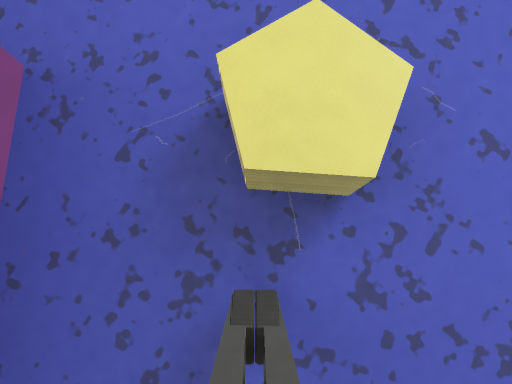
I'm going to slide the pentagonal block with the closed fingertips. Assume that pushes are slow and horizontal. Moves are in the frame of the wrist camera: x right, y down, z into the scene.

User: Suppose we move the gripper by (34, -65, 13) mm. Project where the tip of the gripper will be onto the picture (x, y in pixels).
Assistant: (341, 128)

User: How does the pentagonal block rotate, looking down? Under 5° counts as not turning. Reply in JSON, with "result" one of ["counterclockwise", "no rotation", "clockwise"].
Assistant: {"result": "counterclockwise"}
